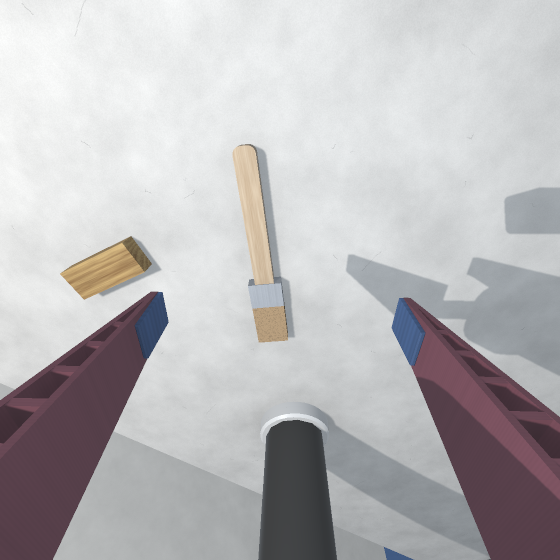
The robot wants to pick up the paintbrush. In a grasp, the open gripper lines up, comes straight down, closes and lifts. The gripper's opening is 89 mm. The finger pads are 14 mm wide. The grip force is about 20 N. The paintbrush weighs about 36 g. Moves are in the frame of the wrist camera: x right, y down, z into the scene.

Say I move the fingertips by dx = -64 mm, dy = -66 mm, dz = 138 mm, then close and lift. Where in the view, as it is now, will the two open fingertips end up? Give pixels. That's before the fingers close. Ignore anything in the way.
[153, 215] and [257, 218]

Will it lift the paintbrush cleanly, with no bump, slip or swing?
No

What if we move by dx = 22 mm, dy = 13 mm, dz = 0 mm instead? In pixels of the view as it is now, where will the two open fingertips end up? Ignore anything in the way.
[221, 339] and [450, 345]

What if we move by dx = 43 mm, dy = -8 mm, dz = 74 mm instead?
[277, 284] and [416, 287]
